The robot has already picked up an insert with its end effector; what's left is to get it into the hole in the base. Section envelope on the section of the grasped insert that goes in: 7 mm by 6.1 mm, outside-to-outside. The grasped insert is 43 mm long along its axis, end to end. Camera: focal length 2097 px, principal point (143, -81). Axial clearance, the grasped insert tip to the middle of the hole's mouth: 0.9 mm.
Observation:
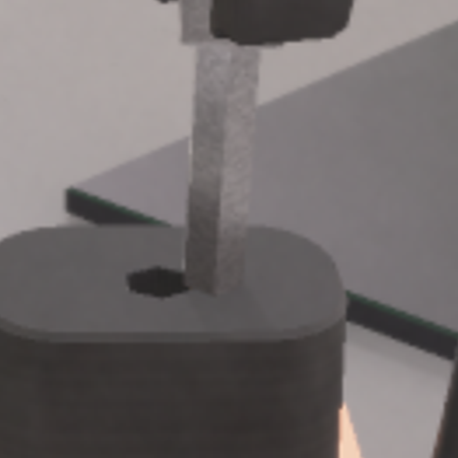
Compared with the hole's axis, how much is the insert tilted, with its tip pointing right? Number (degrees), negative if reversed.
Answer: -1
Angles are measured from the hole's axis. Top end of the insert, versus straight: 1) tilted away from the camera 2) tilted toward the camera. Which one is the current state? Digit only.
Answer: 2
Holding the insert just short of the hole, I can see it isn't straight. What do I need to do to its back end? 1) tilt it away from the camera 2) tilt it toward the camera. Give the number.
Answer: 1
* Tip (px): (212, 275)
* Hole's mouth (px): (159, 281)
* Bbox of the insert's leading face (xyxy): [182, 255, 242, 295]
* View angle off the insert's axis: 53 degrees
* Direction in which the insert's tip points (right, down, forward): [-0.04, 0.88, 0.47]
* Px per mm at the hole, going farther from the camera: 4.3
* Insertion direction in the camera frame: [-0.02, 0.96, 0.28]
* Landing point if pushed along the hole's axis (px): (212, 282)
